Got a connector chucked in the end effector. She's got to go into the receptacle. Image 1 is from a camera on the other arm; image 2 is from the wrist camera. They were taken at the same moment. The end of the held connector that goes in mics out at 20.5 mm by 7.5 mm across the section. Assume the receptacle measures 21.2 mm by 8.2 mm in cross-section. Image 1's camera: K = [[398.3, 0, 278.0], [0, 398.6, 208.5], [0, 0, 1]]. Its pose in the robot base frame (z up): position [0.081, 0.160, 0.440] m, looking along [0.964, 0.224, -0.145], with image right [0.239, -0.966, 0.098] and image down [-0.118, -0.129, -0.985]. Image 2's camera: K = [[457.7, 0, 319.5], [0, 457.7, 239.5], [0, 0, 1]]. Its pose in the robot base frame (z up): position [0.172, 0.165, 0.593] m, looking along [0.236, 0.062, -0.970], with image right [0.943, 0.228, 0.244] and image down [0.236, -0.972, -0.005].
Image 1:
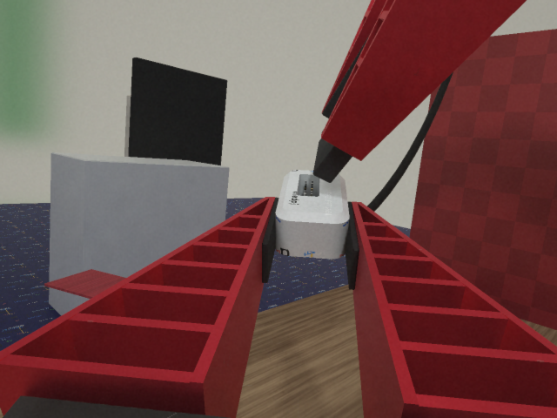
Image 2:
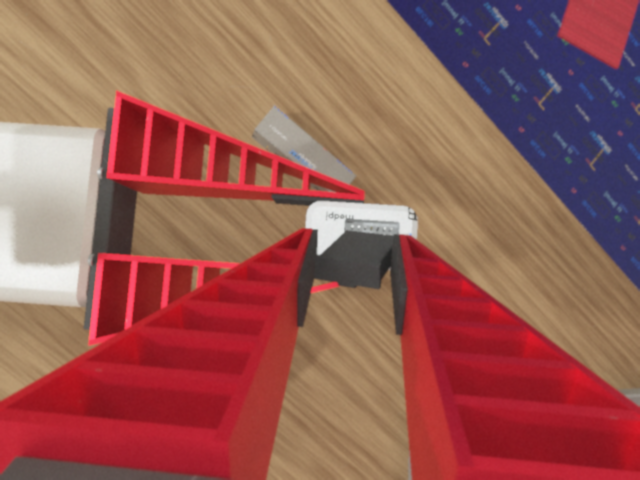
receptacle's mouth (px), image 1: (308, 184)
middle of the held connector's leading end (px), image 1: (324, 161)
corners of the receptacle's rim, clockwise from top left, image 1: (299, 173), (319, 175), (319, 196), (296, 195)
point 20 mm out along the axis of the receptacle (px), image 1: (311, 133)
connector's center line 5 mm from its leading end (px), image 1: (331, 152)
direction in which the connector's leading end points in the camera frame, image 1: [-0.42, 0.58, 0.70]
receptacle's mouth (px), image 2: (371, 230)
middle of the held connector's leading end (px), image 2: (372, 242)
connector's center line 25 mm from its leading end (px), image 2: (347, 270)
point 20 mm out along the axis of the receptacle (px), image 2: (374, 224)
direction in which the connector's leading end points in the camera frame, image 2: [0.41, -0.35, 0.84]
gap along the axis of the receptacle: 9.5 mm
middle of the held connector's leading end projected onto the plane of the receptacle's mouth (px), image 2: (371, 244)
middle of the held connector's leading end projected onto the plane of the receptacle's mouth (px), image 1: (322, 185)
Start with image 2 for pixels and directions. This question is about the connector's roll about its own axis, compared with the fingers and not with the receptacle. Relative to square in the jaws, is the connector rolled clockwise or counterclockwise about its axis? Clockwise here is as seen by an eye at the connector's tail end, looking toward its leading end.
counterclockwise
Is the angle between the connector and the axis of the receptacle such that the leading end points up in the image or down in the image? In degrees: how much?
up, 24.9°
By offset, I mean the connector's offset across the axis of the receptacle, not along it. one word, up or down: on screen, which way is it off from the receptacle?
down
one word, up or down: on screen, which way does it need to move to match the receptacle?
up
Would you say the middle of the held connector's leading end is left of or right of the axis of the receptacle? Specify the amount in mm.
left, 0.3 mm
